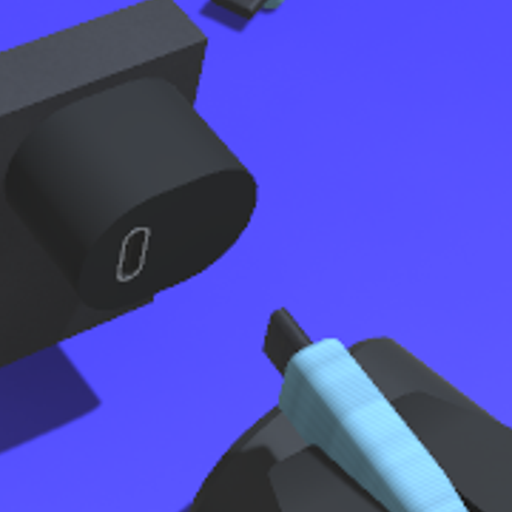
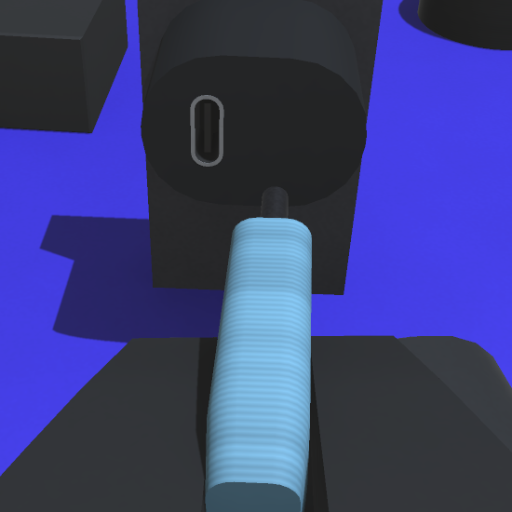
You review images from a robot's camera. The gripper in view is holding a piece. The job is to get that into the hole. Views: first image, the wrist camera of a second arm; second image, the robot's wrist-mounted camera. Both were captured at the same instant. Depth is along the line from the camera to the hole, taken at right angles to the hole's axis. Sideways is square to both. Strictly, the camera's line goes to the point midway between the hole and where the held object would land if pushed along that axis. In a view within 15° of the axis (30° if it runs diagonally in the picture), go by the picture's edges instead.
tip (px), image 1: [273, 328]
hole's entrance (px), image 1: [132, 254]
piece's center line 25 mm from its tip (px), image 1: [396, 487]
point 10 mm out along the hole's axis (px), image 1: [178, 311]
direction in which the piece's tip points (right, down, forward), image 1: [-0.48, -0.71, 0.51]
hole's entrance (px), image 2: [207, 131]
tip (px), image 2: [275, 219]
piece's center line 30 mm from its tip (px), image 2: [257, 476]
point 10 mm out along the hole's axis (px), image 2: [200, 179]
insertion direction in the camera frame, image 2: [0.02, -0.60, 0.80]
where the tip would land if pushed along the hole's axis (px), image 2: [275, 127]
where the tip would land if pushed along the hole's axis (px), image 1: [187, 226]
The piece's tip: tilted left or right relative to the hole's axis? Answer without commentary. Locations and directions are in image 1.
right
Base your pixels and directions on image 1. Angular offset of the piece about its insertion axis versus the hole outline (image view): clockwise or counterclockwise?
counterclockwise
